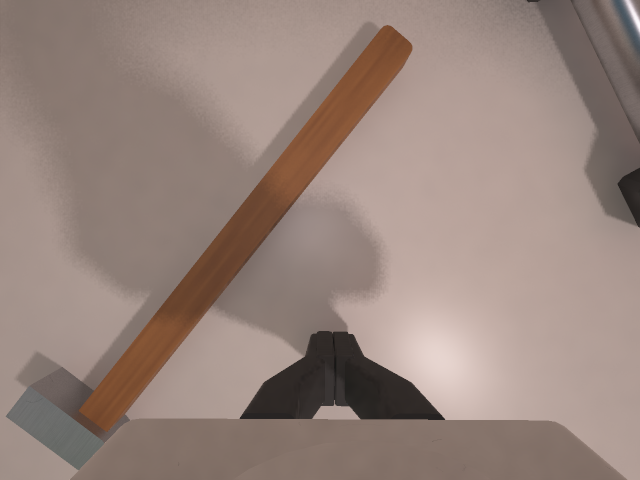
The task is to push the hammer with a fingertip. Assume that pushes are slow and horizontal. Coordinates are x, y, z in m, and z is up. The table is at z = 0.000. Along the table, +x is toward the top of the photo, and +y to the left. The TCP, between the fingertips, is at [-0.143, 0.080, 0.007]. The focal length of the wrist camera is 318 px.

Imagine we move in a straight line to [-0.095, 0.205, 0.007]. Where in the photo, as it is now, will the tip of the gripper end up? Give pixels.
[93, 261]

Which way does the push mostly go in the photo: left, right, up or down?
left

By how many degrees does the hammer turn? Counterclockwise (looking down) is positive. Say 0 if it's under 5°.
51
